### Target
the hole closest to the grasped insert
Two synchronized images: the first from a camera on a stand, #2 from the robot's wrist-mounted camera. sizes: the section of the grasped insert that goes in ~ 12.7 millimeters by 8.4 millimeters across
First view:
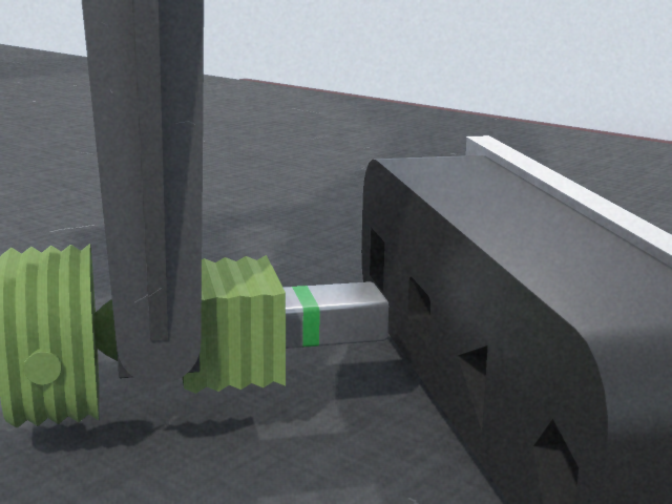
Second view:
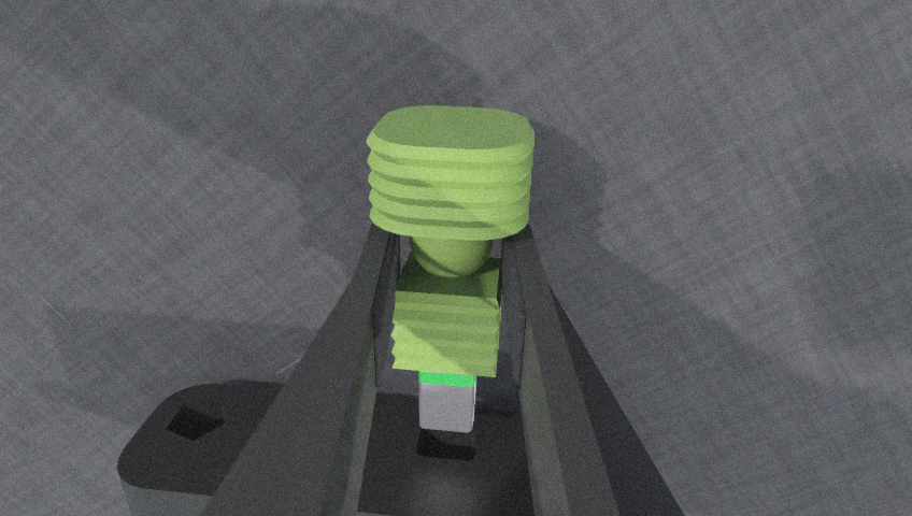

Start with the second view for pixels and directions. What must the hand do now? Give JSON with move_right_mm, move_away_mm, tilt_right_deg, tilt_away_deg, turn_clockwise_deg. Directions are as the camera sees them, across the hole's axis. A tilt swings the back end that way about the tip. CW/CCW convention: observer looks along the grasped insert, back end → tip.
{"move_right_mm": 0.0, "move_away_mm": 0.3, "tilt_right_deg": 0, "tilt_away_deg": 0, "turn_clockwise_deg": 0}
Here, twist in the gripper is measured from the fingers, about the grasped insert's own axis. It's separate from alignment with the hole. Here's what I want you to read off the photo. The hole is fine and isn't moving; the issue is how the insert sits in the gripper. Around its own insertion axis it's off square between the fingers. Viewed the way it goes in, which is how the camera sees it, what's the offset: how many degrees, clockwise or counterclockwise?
6 degrees clockwise
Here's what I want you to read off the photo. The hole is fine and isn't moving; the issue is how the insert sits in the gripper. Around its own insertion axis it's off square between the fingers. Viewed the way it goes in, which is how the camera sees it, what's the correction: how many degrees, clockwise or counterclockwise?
6 degrees counterclockwise
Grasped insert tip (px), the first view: [380, 310]
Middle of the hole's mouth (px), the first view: [418, 309]
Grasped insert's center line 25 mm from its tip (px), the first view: [256, 319]
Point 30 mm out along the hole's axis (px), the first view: [272, 319]
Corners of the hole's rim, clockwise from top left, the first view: [409, 274], [431, 298], [428, 346], [407, 319]
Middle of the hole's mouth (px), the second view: [447, 443]
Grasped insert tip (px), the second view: [447, 418]
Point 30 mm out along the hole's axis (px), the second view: [449, 343]
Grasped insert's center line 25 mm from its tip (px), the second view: [449, 333]
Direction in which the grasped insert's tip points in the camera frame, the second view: [-0.02, 0.89, 0.46]
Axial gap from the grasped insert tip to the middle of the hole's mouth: 8.1 mm
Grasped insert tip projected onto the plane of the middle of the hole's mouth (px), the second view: [446, 444]
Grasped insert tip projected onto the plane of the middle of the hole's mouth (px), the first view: [418, 307]
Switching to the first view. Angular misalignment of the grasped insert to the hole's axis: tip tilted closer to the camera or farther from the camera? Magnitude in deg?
0°
